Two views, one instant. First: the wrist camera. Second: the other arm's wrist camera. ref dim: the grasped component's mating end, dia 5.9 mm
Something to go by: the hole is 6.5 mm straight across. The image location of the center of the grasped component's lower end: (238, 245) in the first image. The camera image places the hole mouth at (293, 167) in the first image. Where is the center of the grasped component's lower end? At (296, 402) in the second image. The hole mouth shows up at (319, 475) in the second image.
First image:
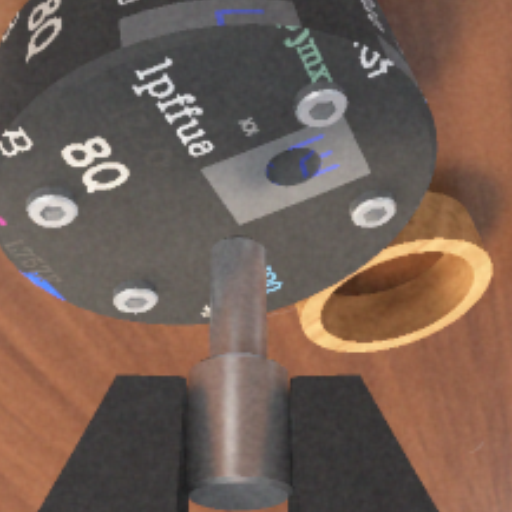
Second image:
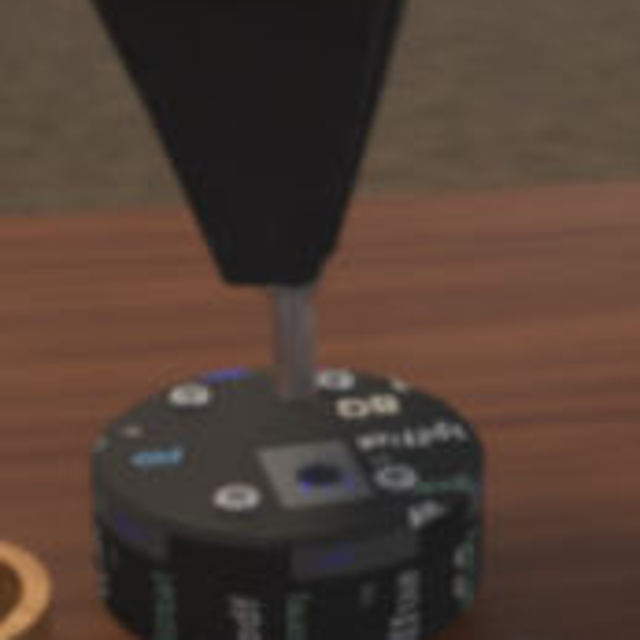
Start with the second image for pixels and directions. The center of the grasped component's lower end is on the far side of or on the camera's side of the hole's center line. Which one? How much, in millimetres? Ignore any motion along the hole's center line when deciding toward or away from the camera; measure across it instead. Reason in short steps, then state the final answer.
The second image: tip at (296, 402), hole at (319, 475)
The first image: tip at (238, 245), hole at (293, 167)
Let g be the gap along the axis, d the offset away from the second image's camera, and s the offset to the right in the second image
s ≈ -3.0 mm
In the second image it looks 9.8 mm out along the axis: 0.89 g + 0.46 d = 9.8
In the first image it looks -8.3 mm across the axis (right is positive): -1.0 d + 0.09 s = -8.3
Solving: g = 6.9 mm, d = 8.0 mm
So: far side, 8.0 mm
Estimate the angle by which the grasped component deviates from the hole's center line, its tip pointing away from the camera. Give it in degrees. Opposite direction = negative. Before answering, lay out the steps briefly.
If it were straight, the grasped component would be seen about 65° from end-on
It's seen about 75° from end-on
Its tail end leans 75 - 65 = 10° away from the camera, so its tip points towards the camera
So: -10
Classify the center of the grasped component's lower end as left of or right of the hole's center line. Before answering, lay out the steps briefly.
Tip at (296, 402), hole at (319, 475)
Gap along the axis ≈ 6.9 mm
Pushed straight in, it lands at (296, 448)
Its miss has a component of 22.5 px left
Scale that way ≈ 7.48 px/mm
Offset = 22.5 / 7.48 = 3.0 mm
So: left
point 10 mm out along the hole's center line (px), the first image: (314, 234)
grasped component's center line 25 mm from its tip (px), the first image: (238, 453)
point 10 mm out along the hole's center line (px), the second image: (318, 406)
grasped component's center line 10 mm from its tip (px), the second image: (292, 330)
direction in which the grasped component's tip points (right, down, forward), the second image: [0.03, 0.98, 0.18]
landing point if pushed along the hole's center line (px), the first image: (227, 198)
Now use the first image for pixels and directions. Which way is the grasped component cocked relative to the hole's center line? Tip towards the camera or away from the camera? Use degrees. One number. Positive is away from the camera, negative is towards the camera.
-2
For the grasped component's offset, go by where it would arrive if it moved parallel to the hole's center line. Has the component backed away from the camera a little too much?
Yes
